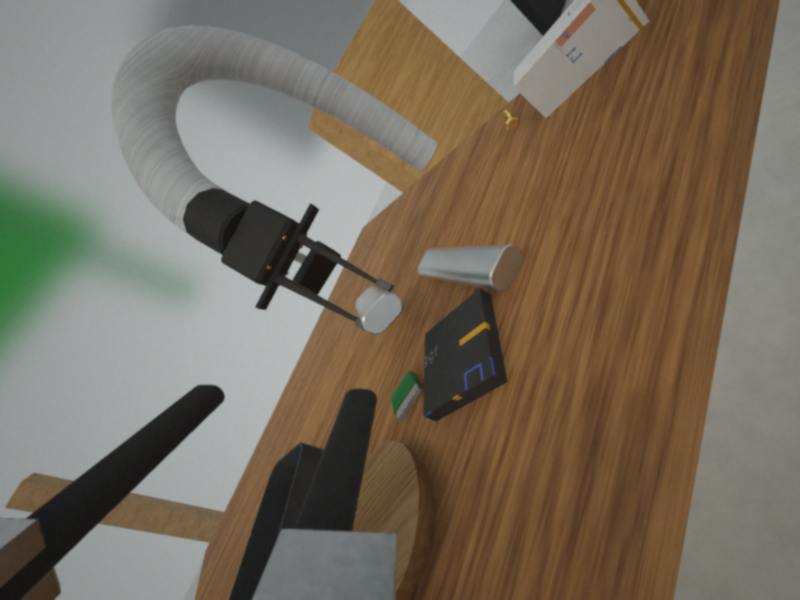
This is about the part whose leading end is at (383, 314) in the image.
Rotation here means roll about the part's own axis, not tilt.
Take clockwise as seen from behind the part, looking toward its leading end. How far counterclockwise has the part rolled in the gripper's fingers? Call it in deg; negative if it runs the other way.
+15.4

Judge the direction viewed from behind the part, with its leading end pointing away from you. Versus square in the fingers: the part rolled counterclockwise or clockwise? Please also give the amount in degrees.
counterclockwise, 15.4°
